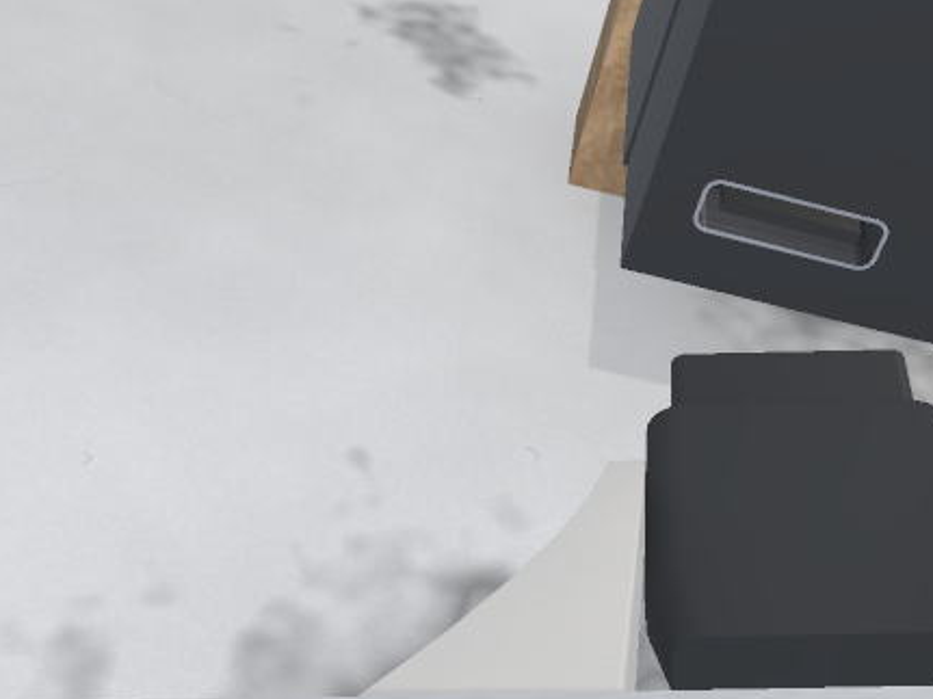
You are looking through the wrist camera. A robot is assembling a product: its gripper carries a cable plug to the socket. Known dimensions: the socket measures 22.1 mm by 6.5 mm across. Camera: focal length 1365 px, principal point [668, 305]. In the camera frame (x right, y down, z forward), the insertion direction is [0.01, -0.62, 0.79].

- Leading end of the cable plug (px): [786, 374]
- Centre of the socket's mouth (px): [791, 225]
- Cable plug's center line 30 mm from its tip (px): [815, 634]
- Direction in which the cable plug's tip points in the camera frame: [0.00, -0.62, 0.78]
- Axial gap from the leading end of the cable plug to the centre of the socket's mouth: 38 mm
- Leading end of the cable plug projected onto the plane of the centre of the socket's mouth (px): [768, 159]
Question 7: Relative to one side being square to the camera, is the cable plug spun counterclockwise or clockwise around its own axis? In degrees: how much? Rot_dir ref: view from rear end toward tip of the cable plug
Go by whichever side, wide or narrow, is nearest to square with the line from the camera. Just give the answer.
Clockwise, 6 degrees
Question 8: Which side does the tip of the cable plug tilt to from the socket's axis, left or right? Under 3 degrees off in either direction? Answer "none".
none
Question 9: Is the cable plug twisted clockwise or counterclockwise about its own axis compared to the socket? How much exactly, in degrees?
Counterclockwise, 18 degrees
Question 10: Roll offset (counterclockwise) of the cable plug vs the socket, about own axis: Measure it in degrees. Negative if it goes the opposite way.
18
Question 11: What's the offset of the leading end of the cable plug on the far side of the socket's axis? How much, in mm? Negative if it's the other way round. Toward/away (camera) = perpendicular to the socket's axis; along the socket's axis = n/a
-10
